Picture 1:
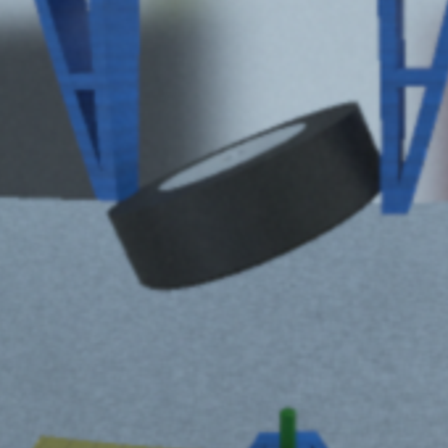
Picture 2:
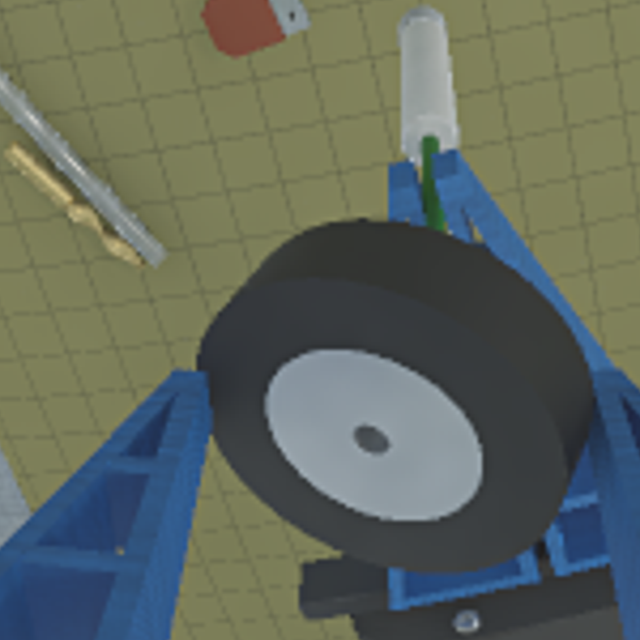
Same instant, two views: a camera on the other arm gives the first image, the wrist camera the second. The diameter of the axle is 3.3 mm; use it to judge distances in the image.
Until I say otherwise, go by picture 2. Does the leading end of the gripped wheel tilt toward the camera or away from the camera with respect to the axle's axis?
toward

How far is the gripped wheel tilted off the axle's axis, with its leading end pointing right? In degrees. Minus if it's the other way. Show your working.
Leading end at (413, 370)
10 mm back along its center line: (382, 421)
If it were straight, that would be at (414, 418)
The difference has a component of 32.0 px left
At about 8.67 px/mm, that's 32.0 / 8.67 = 3.7 mm
Its back end leans asin(3.7 / 10) = 22° that way, so its leading end points right
So: +22

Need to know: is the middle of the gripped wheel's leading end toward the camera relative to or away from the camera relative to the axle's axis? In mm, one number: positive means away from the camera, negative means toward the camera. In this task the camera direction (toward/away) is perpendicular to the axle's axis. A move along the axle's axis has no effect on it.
0.0
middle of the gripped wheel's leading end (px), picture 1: (263, 228)
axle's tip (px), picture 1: (287, 410)
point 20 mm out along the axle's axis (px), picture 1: (286, 309)
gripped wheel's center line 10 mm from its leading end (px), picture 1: (240, 175)
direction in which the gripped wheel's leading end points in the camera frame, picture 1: [0.40, 0.92, 0.06]
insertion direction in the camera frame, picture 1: [0.02, 1.00, 0.07]
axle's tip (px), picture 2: (436, 239)
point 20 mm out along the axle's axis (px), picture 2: (440, 309)
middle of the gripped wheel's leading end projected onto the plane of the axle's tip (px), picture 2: (410, 241)
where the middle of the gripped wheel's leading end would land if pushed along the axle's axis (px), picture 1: (267, 409)

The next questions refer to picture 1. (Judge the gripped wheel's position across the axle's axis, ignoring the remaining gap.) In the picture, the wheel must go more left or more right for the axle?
More right
